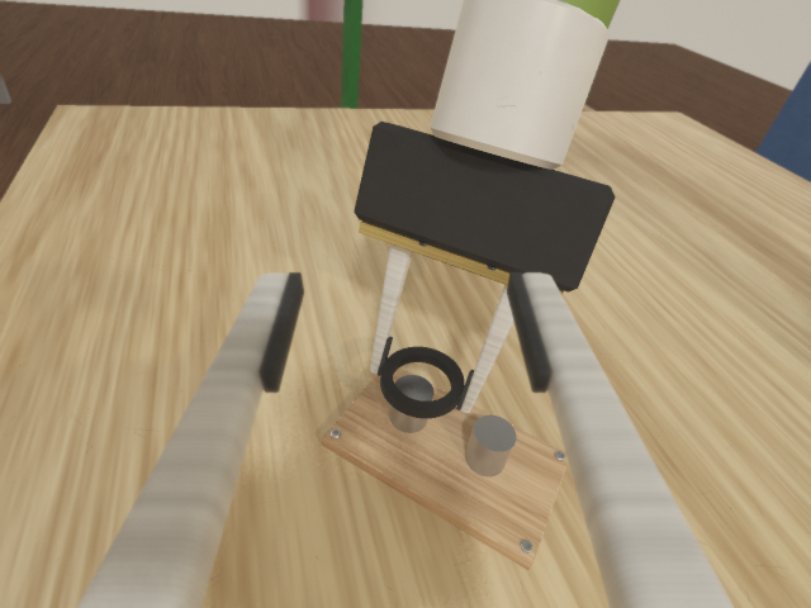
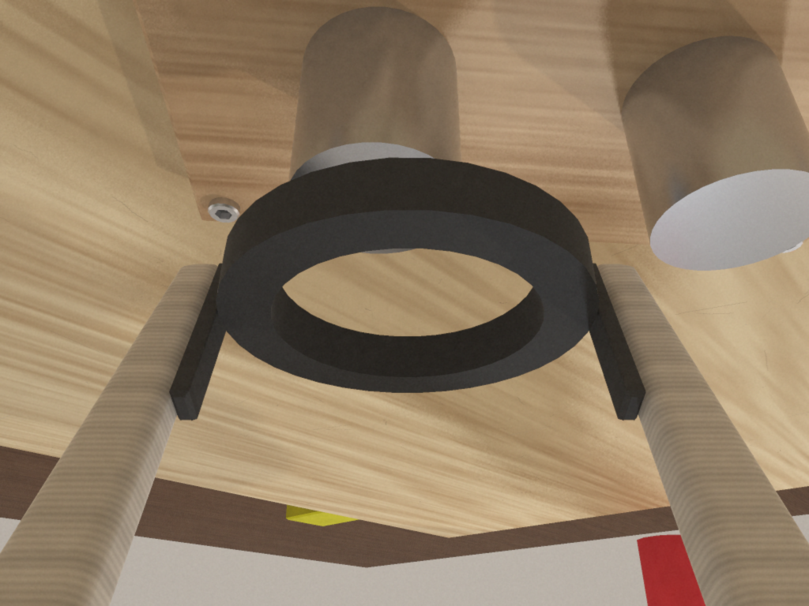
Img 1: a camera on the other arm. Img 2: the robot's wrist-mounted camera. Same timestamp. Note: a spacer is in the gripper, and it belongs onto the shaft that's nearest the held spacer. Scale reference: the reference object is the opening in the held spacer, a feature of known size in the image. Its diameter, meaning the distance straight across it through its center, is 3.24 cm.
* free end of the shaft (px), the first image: (413, 390)
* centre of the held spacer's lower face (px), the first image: (421, 384)
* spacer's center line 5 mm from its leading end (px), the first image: (422, 378)
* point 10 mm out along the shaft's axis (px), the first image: (416, 378)
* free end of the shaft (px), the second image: (375, 204)
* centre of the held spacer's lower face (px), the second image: (407, 278)
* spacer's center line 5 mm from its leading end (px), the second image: (407, 313)
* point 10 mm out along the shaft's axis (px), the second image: (373, 269)
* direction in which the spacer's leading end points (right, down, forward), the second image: [0.00, -0.87, 0.49]
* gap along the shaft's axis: 9.8 mm
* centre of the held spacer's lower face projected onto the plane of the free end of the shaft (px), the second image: (407, 216)
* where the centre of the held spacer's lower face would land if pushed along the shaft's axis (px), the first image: (418, 396)

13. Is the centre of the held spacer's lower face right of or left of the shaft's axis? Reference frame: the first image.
right

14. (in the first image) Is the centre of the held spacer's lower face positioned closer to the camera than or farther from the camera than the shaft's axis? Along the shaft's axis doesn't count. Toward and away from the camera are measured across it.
closer
